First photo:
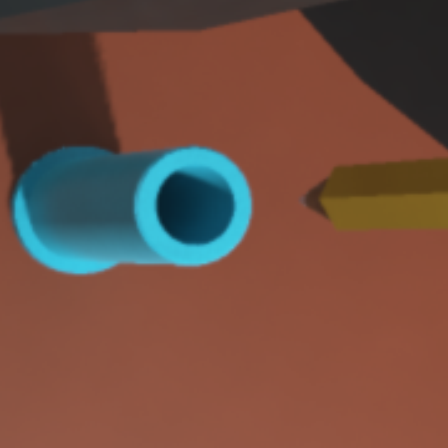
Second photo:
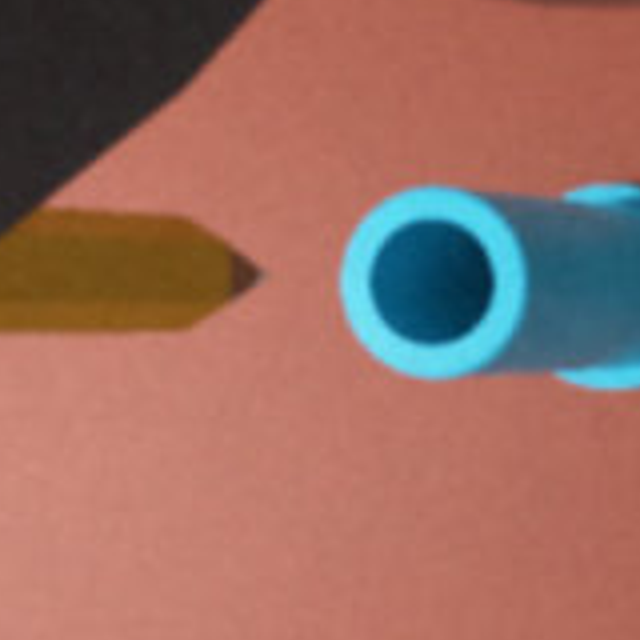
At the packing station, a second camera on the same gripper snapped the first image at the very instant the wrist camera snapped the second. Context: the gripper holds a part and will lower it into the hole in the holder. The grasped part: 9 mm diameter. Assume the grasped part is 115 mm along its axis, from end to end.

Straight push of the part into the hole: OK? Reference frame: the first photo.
Yes. It's lined up and straight, so slide it straight in.
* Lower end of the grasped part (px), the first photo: (302, 199)
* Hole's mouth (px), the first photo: (196, 205)
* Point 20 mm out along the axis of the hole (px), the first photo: (265, 202)
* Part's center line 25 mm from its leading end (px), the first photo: (416, 194)
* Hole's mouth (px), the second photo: (430, 282)
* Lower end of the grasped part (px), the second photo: (262, 275)
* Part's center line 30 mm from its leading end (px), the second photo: (40, 270)
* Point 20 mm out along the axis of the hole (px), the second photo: (320, 279)
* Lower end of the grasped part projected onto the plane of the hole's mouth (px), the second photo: (432, 280)
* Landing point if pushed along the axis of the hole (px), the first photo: (195, 204)
